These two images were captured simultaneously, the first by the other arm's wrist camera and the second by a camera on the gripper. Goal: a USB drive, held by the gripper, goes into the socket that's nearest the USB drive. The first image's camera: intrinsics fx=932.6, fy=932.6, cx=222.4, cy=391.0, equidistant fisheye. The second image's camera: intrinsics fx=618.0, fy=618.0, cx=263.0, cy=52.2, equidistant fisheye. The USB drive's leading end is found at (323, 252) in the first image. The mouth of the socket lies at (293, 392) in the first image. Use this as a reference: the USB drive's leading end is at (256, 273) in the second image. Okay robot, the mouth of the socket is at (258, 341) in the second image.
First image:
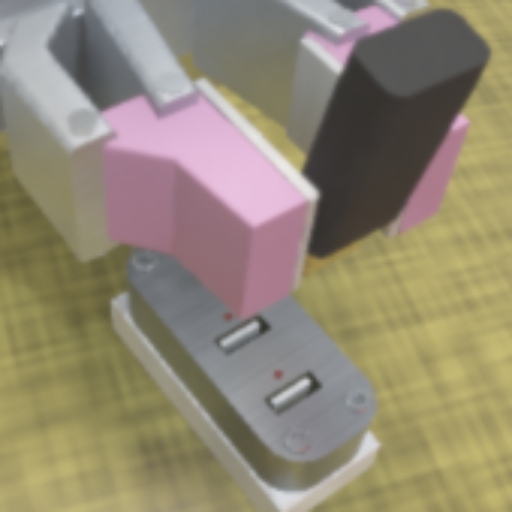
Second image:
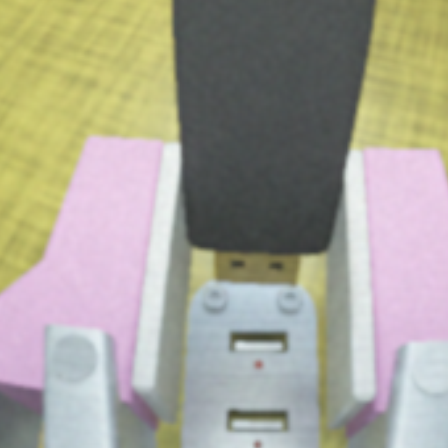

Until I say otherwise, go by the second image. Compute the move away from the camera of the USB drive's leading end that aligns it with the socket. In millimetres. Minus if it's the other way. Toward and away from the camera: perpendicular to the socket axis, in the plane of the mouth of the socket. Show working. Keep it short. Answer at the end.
The second image: tip at (256, 273), socket at (258, 341)
The first image: tip at (323, 252), socket at (293, 392)
Let g be the gap along the axis, d the offset away from the second image's camera, and s the offset to the right in the second image
s ≈ -0.9 mm
In the second image it looks 10.1 mm out along the axis: 0.27 g + 0.96 d + 0.01 s = 10.1
In the first image it looks 24.0 mm out along the axis: 0.51 g - 0.56 d - 0.65 s = 24.0
Solving: g = 43.9 mm, d = -1.8 mm
Final answer: 1.8
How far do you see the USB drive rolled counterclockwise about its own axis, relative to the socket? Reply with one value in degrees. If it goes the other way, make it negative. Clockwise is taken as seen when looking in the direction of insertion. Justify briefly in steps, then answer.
Across its tip, its midline runs from (215, 270) to (297, 274)
Matched to the socket, that would run from (215, 271) to (297, 273)
So it's rolled about 1° clockwise
Final answer: -1
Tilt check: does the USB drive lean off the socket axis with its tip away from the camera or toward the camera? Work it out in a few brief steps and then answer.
Tip at (256, 273)
30 mm back along its center line: (265, 127)
If it were straight, that would be at (259, 165)
The difference has a component of 40.2 px away from the camera
At about 7.65 px/mm, that's 40.2 / 7.65 = 5.3 mm
Its back end leans asin(5.3 / 30) = 10° that way, so its tip points toward the camera
Final answer: Toward
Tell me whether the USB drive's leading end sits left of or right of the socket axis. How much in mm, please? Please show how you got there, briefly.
Tip at (256, 273), socket at (258, 341)
Gap along the axis ≈ 43.8 mm
Pushed straight in, it lands at (253, 349)
Its miss has a component of 4.5 px left
Scale that way ≈ 4.79 px/mm
Offset = 4.5 / 4.79 = 0.9 mm
Final answer: Left, 0.9 mm
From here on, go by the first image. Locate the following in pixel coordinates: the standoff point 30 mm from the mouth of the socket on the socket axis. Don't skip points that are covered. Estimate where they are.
(314, 309)
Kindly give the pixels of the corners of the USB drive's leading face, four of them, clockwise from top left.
(287, 257), (343, 228), (358, 248), (303, 278)
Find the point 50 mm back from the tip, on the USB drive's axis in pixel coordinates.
(419, 60)
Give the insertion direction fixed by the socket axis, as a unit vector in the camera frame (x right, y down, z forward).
[-0.06, 0.50, 0.87]
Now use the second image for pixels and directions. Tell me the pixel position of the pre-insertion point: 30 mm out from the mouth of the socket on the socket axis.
(261, 293)
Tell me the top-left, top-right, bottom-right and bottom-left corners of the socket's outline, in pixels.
(229, 330), (288, 331), (288, 352), (228, 351)
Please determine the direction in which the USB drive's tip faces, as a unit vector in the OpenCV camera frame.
[-0.04, 0.79, 0.61]
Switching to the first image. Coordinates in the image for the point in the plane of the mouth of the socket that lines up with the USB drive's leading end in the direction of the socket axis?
(291, 383)
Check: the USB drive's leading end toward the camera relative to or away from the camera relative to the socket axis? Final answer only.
Away
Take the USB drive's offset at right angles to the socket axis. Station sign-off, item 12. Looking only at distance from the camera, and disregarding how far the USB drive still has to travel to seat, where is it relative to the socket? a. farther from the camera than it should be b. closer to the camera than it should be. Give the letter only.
a
